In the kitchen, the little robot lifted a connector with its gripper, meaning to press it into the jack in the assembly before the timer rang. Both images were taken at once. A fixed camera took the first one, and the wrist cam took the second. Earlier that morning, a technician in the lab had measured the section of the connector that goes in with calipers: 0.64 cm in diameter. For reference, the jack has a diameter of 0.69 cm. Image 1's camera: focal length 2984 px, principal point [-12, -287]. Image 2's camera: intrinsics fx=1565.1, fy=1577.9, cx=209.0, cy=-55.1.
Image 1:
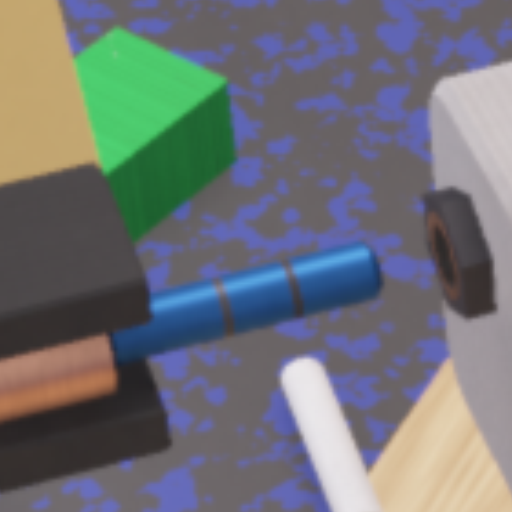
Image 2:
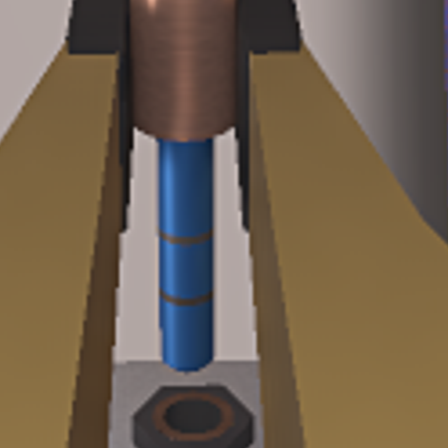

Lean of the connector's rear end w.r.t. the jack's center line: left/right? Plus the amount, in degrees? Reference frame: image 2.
0°
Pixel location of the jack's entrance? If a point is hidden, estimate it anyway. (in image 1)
[444, 256]
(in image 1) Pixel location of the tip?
[376, 268]
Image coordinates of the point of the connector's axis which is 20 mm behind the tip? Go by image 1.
[193, 314]
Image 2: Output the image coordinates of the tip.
[188, 361]
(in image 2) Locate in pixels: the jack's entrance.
[193, 416]
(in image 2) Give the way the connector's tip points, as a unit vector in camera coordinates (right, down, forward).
[0.01, 0.95, 0.30]
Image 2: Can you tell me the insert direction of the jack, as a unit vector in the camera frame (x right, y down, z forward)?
[0.00, 0.95, 0.31]
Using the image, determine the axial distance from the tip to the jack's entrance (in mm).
7.4
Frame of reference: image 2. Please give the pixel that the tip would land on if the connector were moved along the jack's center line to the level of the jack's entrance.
[188, 417]
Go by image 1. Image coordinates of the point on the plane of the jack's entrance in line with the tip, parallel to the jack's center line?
[443, 251]
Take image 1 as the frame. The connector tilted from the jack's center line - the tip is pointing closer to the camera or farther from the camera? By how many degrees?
1° farther
